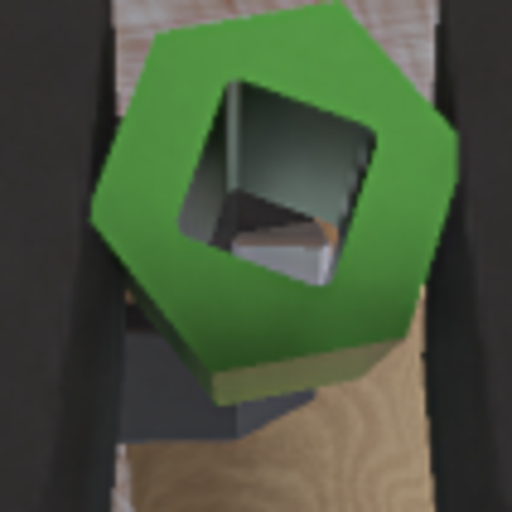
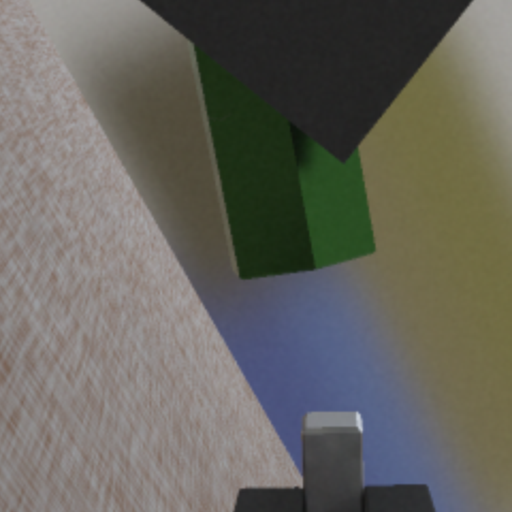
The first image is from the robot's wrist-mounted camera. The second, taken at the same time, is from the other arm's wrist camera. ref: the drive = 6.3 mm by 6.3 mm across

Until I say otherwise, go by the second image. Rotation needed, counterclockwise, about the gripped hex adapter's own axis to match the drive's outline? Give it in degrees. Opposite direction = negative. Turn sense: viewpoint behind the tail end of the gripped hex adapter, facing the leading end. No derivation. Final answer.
19
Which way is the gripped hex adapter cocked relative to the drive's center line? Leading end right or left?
Right
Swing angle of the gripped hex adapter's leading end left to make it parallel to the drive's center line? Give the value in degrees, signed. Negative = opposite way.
9
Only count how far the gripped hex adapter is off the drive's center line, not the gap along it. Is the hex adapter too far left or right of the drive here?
left
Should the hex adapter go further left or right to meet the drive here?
right
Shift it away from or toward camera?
Away
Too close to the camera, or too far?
Too close.
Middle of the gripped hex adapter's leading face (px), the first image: (265, 264)
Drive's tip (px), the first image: (280, 290)
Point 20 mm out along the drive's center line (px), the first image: (281, 317)
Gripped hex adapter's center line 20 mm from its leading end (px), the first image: (271, 221)
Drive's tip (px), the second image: (331, 419)
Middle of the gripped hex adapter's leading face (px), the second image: (302, 263)
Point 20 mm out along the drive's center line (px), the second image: (326, 230)
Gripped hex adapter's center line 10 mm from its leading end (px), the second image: (284, 165)
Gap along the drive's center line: 16.8 mm
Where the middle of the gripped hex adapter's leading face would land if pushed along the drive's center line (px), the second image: (307, 422)
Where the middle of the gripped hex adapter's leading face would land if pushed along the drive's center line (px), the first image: (266, 249)
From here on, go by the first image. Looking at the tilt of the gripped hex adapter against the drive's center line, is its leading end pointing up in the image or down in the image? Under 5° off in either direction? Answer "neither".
Down
